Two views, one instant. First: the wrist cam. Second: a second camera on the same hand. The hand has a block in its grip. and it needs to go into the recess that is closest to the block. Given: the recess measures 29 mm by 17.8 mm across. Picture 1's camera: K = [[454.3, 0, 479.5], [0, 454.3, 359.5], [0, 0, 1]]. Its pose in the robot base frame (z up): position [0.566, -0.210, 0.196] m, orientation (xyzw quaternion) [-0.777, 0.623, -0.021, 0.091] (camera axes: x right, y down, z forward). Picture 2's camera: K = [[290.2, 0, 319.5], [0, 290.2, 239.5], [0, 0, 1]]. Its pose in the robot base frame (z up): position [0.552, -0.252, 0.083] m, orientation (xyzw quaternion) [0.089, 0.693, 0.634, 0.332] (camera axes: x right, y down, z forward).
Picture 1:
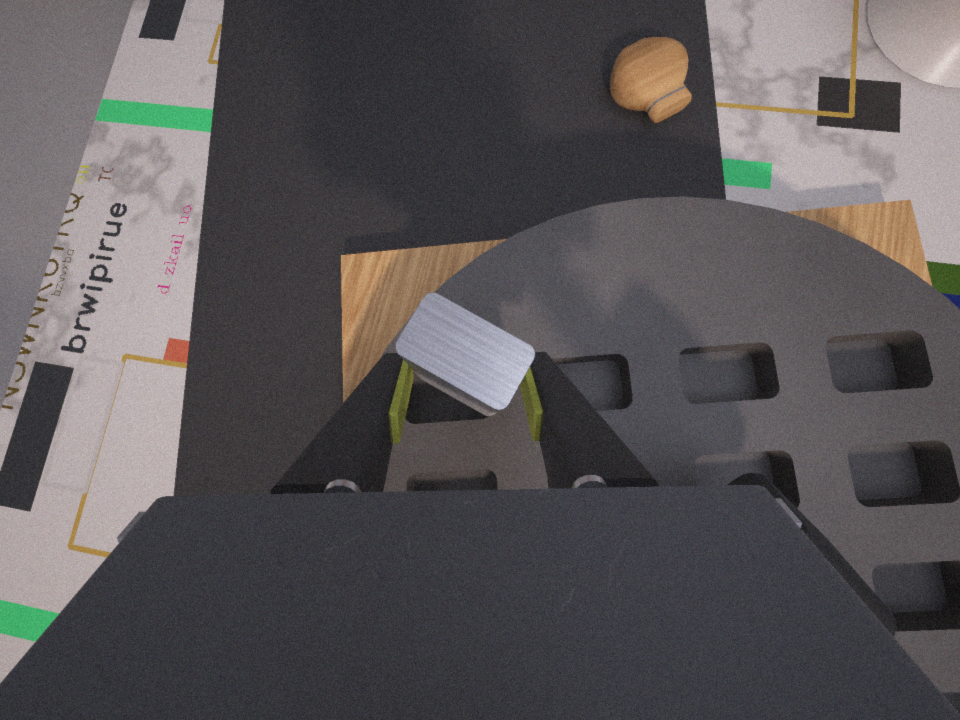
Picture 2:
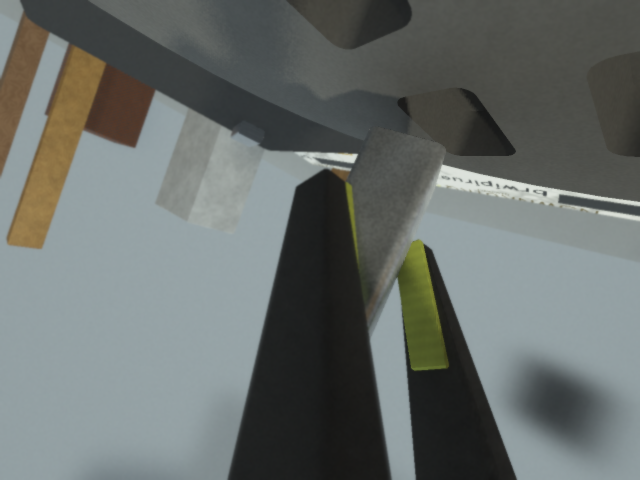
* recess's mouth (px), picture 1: (446, 394)
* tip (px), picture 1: (465, 375)
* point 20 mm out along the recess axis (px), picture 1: (435, 387)
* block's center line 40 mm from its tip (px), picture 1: (465, 353)
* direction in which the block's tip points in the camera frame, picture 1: [-0.03, 0.15, 0.99]
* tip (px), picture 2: (405, 164)
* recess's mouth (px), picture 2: (457, 128)
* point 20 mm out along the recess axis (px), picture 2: (426, 209)
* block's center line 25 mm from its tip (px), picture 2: (361, 265)
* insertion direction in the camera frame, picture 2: [0.35, -0.94, -0.02]
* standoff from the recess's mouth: 12.4 mm
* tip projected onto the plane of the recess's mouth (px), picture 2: (425, 112)
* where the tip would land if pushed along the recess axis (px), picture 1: (469, 380)

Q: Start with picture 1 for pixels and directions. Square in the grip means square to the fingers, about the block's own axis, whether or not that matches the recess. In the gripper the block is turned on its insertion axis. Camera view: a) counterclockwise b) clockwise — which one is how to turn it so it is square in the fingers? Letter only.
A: a

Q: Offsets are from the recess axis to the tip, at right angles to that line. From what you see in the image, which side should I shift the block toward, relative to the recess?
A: The left

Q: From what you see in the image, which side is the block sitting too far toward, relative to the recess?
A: The right

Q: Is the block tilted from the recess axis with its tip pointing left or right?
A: left

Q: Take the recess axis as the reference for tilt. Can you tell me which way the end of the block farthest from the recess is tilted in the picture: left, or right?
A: Right

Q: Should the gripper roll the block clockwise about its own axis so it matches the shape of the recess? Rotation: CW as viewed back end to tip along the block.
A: no

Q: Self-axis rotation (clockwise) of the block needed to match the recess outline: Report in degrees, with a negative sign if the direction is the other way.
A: -33

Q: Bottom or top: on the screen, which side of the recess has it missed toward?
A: top

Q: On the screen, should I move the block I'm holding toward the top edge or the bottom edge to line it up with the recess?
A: bottom

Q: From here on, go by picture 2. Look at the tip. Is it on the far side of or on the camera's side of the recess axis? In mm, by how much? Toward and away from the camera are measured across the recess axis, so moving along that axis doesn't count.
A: camera's side, 3.8 mm
